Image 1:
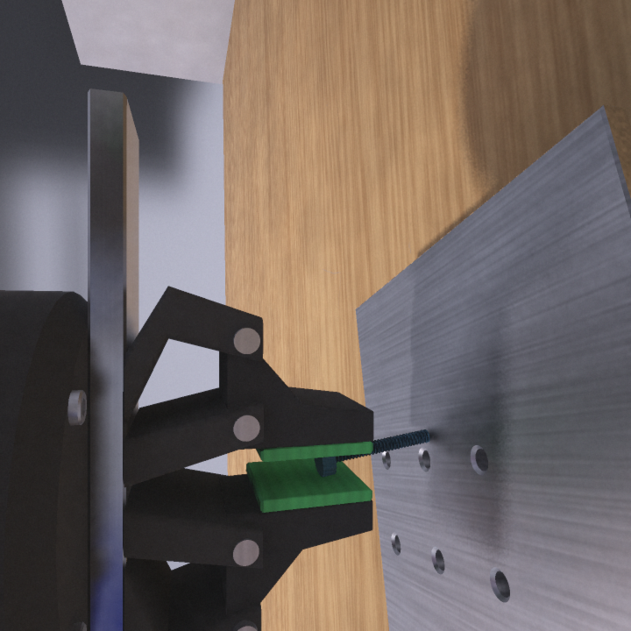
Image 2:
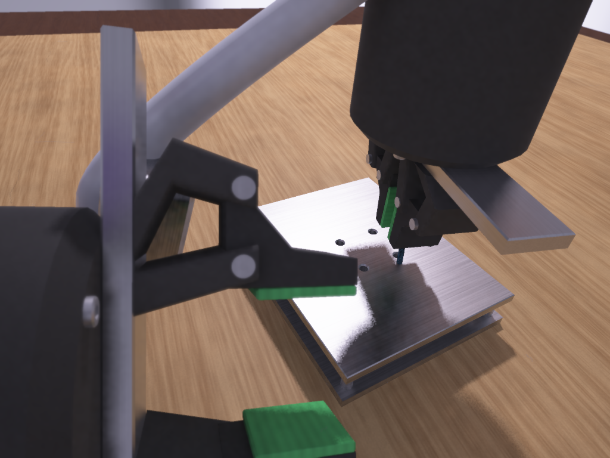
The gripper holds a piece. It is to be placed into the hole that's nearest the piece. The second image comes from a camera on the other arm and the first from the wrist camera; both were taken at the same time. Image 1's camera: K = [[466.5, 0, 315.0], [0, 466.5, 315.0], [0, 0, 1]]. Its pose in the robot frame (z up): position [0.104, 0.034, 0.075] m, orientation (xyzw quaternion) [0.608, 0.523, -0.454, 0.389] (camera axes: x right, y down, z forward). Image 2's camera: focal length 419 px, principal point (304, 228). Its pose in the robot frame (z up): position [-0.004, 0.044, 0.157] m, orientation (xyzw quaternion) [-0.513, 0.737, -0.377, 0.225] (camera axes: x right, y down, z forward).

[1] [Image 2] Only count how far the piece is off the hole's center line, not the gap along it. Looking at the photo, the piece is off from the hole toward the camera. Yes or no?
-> Yes
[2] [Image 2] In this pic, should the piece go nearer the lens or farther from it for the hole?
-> Farther
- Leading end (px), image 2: (399, 262)
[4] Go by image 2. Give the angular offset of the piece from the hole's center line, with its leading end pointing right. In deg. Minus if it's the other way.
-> 4
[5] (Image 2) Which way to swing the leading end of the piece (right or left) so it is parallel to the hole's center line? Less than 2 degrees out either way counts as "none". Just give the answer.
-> Left
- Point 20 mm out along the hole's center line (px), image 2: (405, 223)
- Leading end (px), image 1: (426, 435)
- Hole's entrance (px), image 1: (424, 459)
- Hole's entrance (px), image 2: (397, 255)
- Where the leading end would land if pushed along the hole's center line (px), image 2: (399, 263)
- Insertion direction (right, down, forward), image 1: [0.96, 0.00, 0.29]
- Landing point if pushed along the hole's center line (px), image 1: (428, 435)
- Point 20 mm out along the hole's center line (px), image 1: (341, 467)
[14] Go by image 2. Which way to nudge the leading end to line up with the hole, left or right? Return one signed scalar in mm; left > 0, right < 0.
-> 1.7
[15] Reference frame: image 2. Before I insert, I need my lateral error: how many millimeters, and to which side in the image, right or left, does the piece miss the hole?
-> 1.7 mm, right
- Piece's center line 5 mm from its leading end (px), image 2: (400, 254)
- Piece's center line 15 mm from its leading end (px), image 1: (365, 449)
